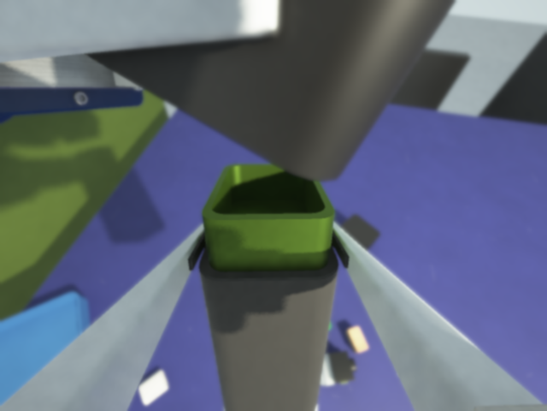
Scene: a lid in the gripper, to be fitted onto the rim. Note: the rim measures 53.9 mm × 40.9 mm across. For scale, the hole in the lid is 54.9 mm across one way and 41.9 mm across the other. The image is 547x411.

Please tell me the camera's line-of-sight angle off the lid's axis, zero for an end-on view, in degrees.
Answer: 77.8
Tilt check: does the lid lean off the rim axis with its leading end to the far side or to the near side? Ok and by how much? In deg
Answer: 10.5 deg to the far side
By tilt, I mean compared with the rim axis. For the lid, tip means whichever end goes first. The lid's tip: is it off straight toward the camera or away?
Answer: Away, by 10.5°.
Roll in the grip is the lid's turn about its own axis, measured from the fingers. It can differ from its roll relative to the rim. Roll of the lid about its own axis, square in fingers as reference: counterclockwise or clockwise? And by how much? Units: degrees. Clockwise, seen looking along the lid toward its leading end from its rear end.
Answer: 0.5 deg counterclockwise
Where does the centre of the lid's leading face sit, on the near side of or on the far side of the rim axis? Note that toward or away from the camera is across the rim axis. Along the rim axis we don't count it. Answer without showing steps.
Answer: near side
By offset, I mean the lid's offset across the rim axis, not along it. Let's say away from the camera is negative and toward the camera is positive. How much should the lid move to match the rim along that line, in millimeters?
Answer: -26 mm
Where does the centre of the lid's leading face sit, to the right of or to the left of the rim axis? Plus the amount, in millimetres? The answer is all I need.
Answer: 1 mm left
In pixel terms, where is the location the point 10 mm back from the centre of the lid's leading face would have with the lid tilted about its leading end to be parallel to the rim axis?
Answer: [264, 44]
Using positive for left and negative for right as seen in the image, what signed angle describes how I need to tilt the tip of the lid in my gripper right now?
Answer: -22.2°
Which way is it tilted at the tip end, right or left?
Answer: left
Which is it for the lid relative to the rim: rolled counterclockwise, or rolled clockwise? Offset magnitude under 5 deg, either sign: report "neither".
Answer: clockwise
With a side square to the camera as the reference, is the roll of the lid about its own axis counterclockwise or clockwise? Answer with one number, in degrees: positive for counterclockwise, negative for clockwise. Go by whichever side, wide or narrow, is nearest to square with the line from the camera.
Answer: -19.5
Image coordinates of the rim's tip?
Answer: [268, 184]
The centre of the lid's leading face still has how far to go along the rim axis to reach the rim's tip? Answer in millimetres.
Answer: 32 mm
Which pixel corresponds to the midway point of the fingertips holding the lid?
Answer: [329, 51]
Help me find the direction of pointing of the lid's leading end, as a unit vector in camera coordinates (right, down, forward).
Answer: [-0.38, 0.74, 0.55]
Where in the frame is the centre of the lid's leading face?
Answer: [265, 96]
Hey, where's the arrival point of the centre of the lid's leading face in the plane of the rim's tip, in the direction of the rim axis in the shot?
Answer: [266, 218]
